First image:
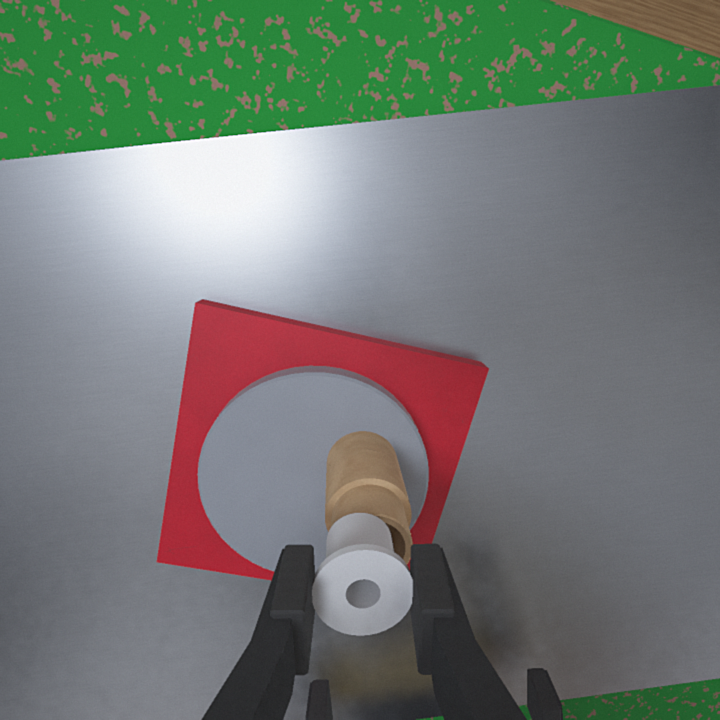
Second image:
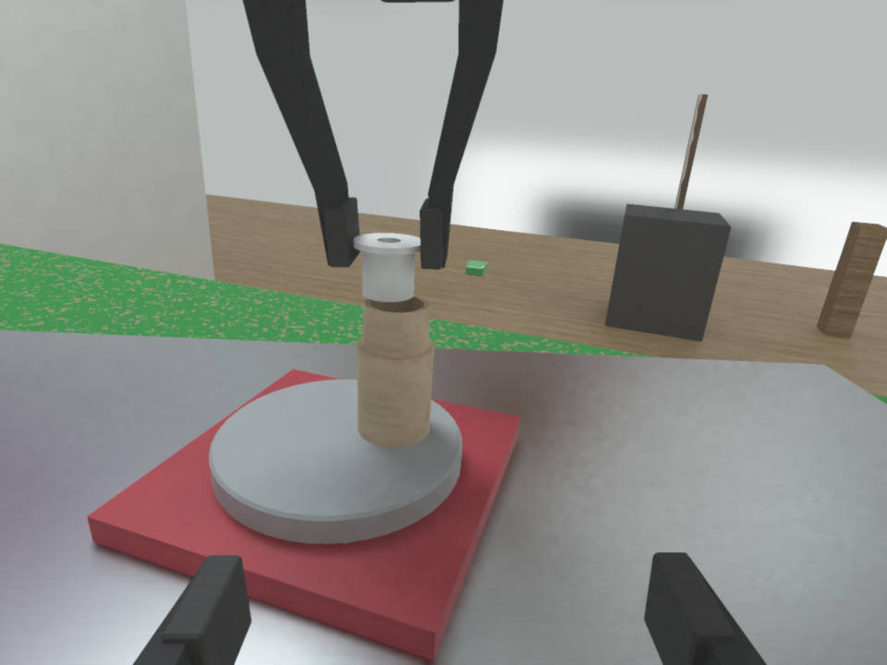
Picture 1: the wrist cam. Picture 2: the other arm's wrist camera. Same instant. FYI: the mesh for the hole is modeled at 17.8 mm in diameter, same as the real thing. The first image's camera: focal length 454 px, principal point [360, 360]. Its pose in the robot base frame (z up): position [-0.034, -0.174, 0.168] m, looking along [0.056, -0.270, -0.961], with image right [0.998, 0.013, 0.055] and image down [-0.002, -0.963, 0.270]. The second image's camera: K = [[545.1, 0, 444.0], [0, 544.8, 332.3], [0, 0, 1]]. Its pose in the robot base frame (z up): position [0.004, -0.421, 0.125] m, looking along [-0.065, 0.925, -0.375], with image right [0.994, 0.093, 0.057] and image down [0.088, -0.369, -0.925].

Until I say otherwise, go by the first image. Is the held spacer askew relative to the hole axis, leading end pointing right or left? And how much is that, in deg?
0°
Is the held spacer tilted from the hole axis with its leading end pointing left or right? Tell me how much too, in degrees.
0°
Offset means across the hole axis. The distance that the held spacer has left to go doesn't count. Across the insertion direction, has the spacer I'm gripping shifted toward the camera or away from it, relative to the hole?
It has shifted toward the camera.
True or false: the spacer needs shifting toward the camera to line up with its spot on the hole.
False
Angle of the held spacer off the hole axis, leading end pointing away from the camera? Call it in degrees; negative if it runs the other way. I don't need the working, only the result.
1
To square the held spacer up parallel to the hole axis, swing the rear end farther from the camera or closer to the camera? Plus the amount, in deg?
1° farther
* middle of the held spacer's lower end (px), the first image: [359, 541]
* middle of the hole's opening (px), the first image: [372, 550]
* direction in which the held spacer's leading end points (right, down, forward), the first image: [-0.05, -0.26, 0.96]
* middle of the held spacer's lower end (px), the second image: [388, 294]
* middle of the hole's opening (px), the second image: [396, 303]
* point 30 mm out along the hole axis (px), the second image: [399, 210]
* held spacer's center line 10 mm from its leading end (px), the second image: [388, 264]
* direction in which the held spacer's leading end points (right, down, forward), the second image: [-0.06, 0.93, 0.37]
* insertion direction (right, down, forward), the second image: [-0.06, 0.93, 0.38]
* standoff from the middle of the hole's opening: 1.5 mm
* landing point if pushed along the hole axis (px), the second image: [388, 298]
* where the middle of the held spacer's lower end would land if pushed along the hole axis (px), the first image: [358, 537]
